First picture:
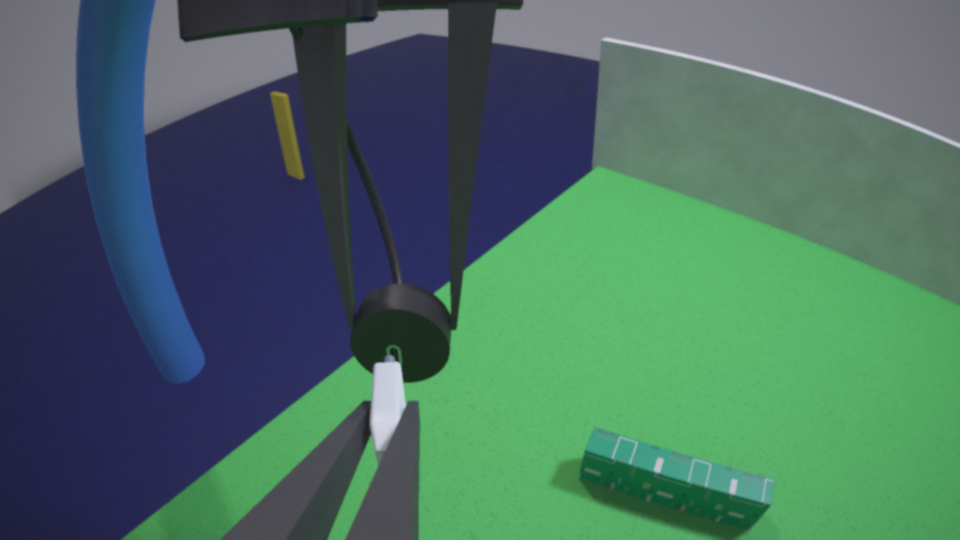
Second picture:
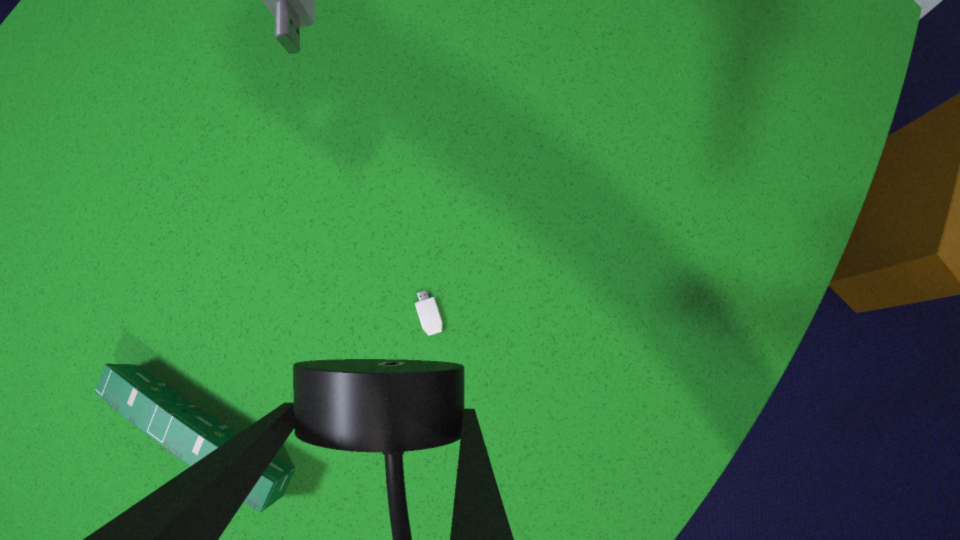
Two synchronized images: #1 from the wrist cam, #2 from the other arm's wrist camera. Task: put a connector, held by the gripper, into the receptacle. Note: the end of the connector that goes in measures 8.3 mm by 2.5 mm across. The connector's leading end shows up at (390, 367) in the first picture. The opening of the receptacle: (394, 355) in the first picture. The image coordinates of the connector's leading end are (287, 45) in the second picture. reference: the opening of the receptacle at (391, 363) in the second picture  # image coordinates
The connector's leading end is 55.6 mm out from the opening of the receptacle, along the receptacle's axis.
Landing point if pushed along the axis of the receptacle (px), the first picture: (414, 250)
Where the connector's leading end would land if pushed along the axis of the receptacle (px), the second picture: (263, 383)
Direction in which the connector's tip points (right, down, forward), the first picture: [-0.12, -0.46, 0.88]
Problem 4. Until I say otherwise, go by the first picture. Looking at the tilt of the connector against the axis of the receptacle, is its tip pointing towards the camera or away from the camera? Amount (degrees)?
7 degrees away
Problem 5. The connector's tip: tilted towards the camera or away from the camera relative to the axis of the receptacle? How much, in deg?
7 degrees away
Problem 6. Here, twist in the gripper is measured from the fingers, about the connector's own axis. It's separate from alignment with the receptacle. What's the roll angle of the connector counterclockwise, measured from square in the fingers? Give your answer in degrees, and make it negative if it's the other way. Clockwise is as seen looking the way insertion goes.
-2
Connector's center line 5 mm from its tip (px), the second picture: (287, 20)
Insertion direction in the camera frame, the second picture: [0.00, 0.99, -0.12]
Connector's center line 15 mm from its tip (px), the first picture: (389, 407)
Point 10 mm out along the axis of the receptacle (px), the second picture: (391, 321)
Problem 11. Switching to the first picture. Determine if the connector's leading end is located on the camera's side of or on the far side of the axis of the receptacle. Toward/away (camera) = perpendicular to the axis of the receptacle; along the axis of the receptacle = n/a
Camera's side
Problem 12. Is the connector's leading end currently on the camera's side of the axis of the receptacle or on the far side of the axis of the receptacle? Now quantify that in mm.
50.4 mm to the camera's side
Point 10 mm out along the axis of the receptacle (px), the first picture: (391, 373)
